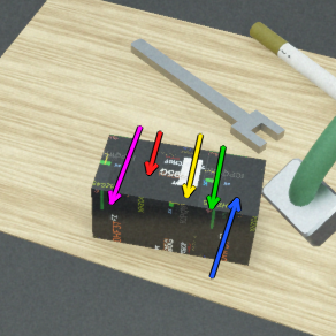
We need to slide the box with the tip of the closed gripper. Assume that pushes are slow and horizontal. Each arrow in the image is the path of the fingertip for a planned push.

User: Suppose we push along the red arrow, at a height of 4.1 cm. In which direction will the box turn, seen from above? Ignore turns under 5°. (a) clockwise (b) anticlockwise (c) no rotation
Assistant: b
